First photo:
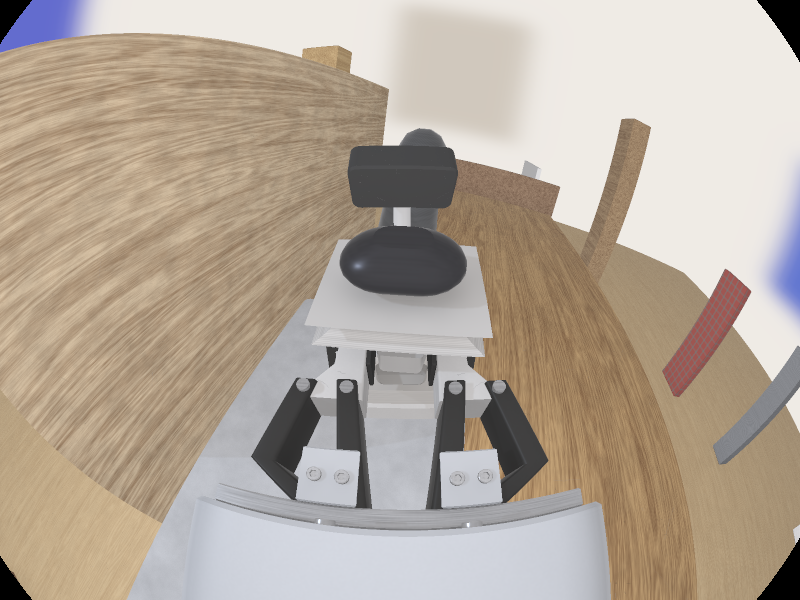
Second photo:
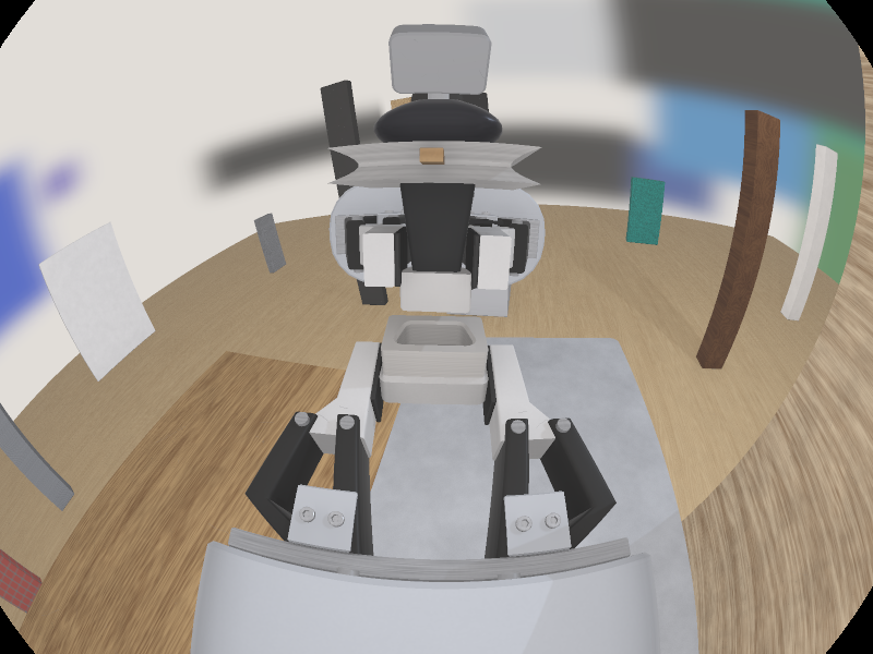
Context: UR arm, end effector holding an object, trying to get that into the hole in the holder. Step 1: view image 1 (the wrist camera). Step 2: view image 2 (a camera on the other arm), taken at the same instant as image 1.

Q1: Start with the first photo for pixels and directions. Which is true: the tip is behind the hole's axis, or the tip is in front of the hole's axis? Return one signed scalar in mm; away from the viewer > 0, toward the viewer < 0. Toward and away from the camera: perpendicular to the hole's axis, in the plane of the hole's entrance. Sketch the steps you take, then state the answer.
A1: The first photo: tip at [400, 362], hole at [401, 372]
The second photo: tip at [436, 306], hole at [434, 332]
Let g be the gap along the axis, d the offset away from the first photo's camera, and s the offset to the right in the first photo
s ≈ -0.2 mm
In the first photo it looks 4.2 mm out along the axis: 0.65 g + 0.76 d = 4.2
In the second photo it looks 8.5 mm out along the axis: 0.84 g - 0.55 d = 8.5
Solving: g = 8.8 mm, d = -2.0 mm
=> -2.0
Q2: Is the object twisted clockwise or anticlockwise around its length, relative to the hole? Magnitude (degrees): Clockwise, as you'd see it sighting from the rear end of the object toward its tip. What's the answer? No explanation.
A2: 4° clockwise
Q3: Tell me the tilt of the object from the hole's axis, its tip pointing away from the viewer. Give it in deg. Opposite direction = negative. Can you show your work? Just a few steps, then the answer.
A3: Tip at [400, 362]
50 mm back along its center line: [402, 279]
If it were straight, that would be at [401, 265]
The difference has a component of 12.7 px toward the viewer
At about 1.48 px/mm, that's 12.7 / 1.48 = 8.6 mm
Its rear end leans asin(8.6 / 50) = 10° that way, so its tip points away from the viewer
=> +10
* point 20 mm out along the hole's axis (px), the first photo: [401, 342]
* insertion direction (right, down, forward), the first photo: [0.01, 0.81, 0.58]
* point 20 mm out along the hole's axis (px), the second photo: [436, 279]
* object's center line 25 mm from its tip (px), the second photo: [437, 232]
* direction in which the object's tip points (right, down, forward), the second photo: [-0.01, 0.92, 0.38]
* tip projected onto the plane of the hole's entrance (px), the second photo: [435, 329]
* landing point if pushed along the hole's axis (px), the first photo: [400, 375]
